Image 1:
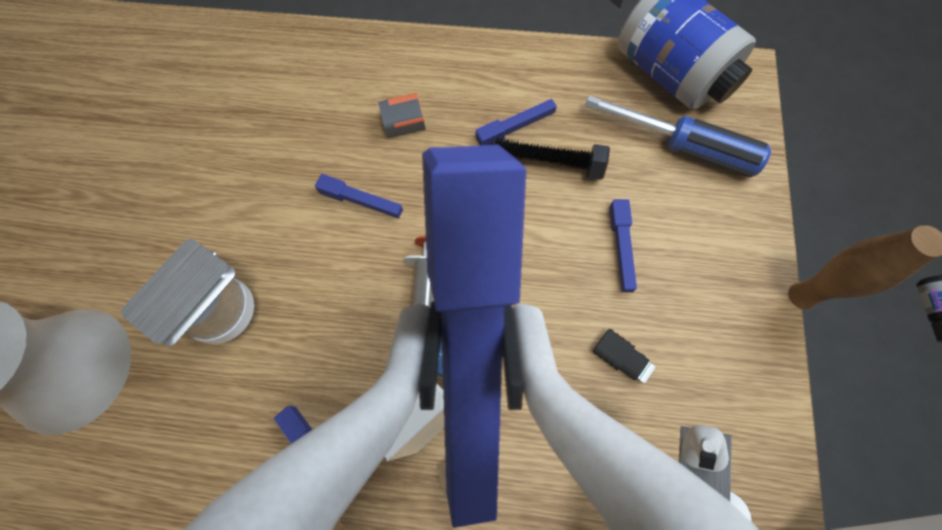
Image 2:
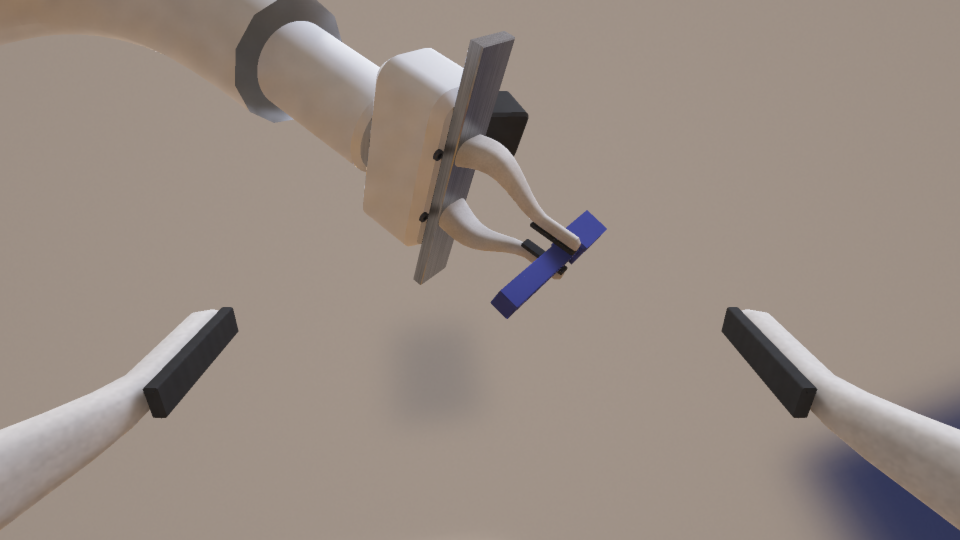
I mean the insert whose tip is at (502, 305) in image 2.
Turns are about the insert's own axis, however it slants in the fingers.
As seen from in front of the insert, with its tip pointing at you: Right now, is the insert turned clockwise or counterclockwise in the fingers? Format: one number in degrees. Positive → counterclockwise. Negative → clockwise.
-11
